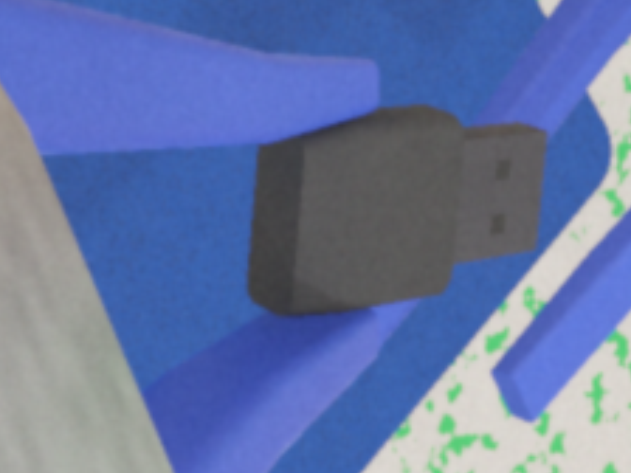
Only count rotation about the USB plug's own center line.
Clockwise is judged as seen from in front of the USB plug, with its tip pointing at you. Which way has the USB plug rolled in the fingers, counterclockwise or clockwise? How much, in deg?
counterclockwise, 8°
